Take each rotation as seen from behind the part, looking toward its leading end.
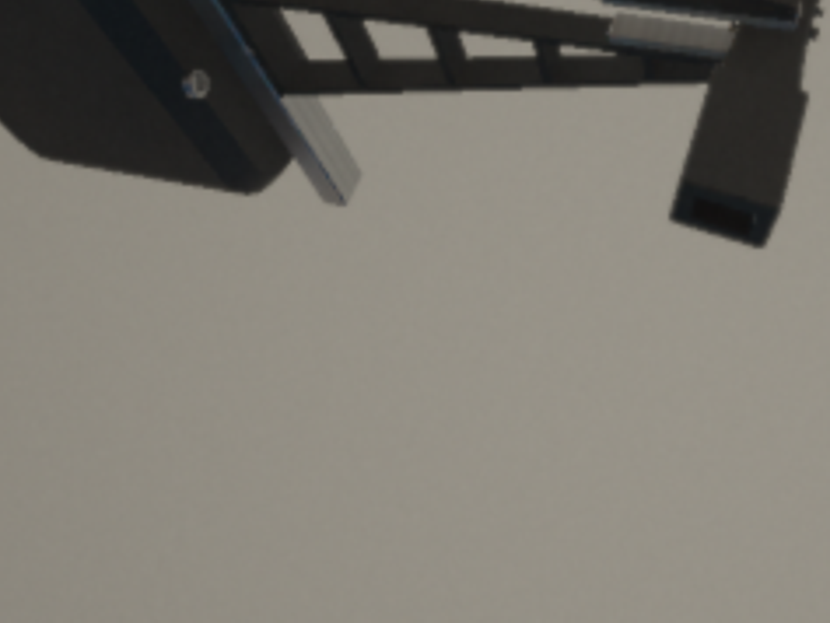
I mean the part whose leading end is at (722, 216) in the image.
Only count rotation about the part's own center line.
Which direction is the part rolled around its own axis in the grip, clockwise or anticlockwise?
Anticlockwise

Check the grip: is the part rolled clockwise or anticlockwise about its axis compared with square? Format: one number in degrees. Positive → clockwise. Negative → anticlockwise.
-14

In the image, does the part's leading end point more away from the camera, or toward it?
Toward
